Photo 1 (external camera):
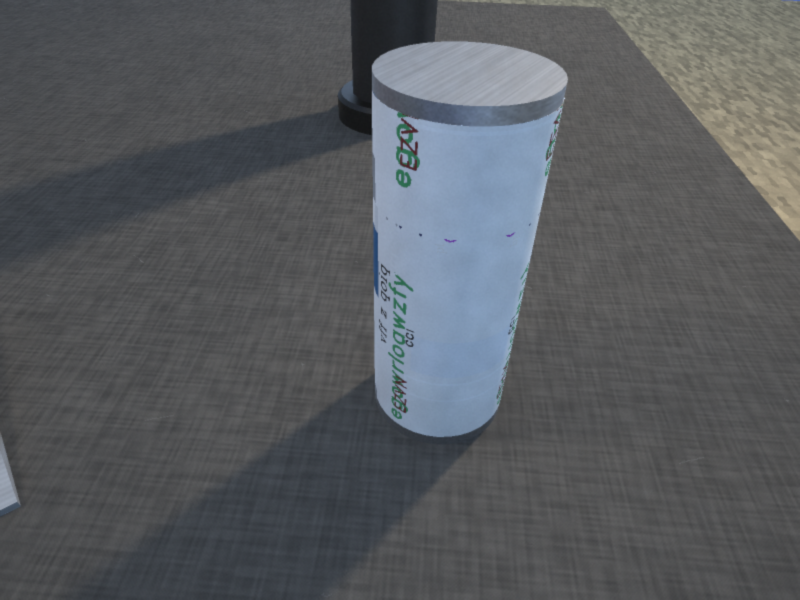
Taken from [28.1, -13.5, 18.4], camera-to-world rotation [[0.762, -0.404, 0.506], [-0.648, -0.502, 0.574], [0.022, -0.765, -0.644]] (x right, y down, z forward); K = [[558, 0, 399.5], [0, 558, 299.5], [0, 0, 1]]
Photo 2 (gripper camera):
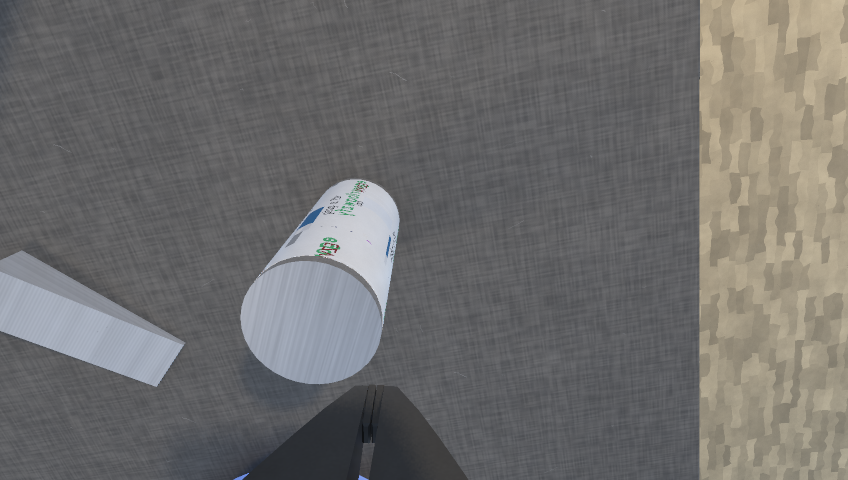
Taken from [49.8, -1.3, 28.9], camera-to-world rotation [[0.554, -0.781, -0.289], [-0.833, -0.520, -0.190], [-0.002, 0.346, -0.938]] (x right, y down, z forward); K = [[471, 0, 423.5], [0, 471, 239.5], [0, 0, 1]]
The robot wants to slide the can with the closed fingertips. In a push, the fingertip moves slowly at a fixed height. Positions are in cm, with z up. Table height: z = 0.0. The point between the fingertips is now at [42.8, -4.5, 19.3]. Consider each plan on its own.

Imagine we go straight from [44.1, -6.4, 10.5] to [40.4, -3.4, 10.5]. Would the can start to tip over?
Yes.

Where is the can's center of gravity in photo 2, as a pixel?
[341, 257]

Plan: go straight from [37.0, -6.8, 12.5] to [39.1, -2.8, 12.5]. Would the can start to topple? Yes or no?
Yes

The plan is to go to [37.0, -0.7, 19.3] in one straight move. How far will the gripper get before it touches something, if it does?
All the way

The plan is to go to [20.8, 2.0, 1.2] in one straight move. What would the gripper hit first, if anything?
Nothing
